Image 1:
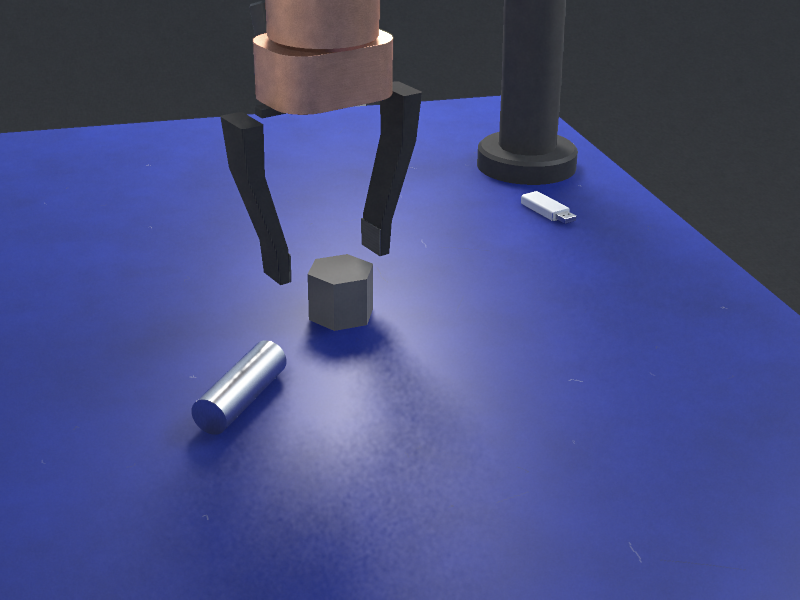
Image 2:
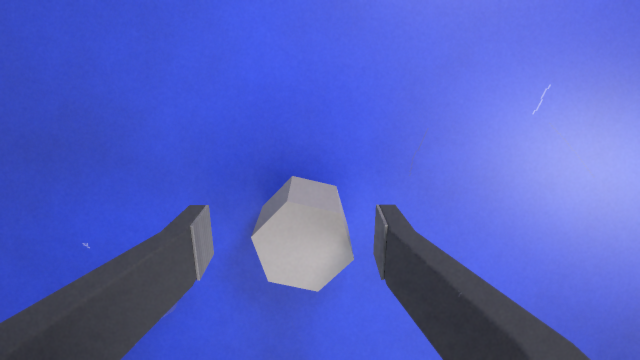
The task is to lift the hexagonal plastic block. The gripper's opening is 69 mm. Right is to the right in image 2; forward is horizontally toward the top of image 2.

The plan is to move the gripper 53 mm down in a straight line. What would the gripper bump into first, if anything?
The table
